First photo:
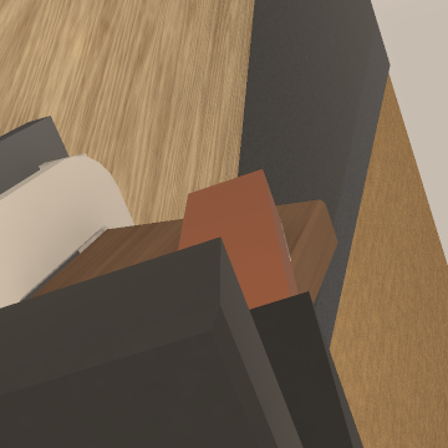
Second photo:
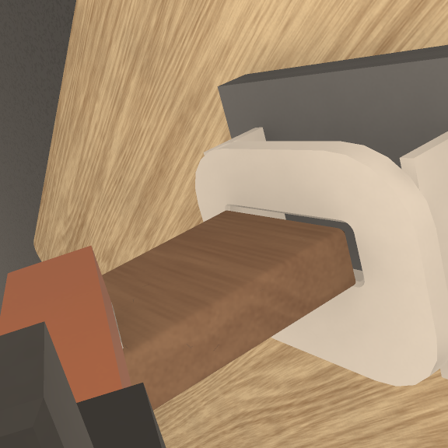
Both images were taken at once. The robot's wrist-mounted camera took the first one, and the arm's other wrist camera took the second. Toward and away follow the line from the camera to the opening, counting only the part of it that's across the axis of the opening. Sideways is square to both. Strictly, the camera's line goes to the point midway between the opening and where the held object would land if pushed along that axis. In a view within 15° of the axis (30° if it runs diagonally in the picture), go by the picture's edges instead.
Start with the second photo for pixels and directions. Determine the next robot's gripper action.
It's lined up and straight, so push it straight in.
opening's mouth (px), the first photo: [77, 282]
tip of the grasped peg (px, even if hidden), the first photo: [77, 282]
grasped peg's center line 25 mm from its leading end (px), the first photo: [142, 277]
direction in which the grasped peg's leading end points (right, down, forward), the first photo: [-0.86, 0.18, 0.48]
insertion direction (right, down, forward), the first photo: [-0.86, 0.18, 0.48]
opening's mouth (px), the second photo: [286, 241]
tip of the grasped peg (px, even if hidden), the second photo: [286, 242]
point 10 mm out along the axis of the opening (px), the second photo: [256, 258]
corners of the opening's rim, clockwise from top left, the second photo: [225, 206], [348, 225], [362, 285], [239, 253]
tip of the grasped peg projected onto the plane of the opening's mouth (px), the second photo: [286, 241]
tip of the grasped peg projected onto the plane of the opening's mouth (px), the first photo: [77, 282]
